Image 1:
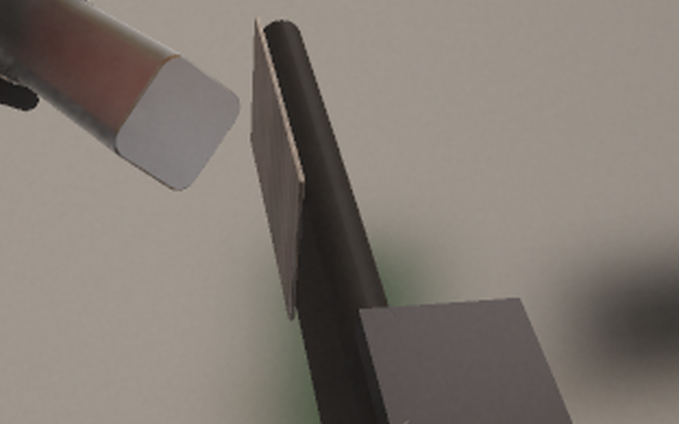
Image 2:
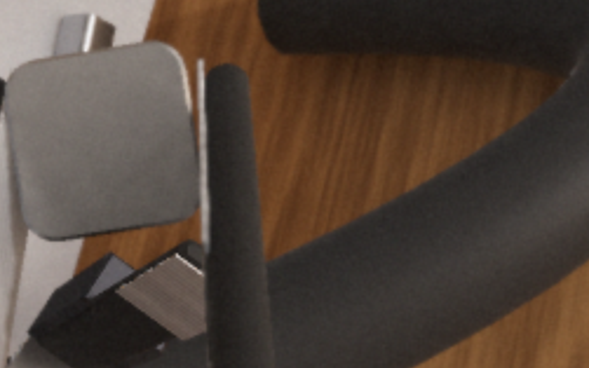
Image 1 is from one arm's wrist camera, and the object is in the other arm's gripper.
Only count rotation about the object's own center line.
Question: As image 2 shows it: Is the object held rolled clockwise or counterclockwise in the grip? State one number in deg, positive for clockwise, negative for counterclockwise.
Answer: -6.7

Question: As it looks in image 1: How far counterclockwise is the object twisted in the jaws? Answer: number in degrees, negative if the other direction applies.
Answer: -6.7

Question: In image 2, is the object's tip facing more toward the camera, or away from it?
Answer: Away

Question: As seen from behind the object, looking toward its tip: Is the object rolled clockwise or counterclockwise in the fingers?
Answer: Counterclockwise
